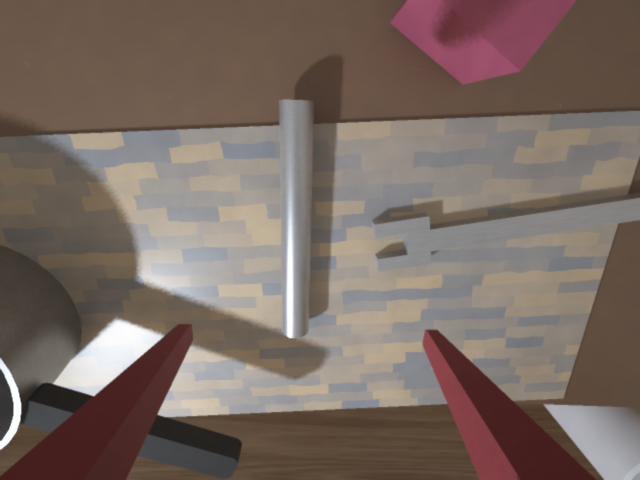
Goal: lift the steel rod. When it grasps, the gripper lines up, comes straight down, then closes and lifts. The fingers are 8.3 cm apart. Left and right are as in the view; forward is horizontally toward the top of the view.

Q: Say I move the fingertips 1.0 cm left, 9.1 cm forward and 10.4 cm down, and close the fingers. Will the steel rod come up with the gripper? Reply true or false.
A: false

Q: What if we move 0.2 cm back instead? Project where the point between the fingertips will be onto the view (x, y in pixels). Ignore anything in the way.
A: (310, 338)

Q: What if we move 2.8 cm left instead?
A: (231, 334)

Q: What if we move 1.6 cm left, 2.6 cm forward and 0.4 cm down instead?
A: (261, 264)

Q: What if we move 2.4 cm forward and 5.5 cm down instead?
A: (310, 222)

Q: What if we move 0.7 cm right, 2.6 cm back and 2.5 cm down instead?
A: (325, 344)

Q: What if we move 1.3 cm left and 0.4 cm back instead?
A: (273, 344)

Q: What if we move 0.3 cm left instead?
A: (302, 333)

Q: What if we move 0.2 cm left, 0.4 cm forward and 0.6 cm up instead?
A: (303, 334)
